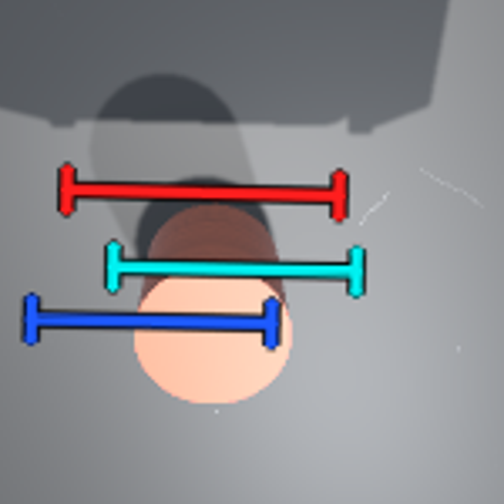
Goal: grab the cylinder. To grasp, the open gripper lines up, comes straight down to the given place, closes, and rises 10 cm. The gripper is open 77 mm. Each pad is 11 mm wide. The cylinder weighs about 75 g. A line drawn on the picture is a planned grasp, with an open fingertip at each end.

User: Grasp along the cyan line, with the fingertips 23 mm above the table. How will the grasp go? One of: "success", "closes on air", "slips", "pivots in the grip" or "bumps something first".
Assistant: success
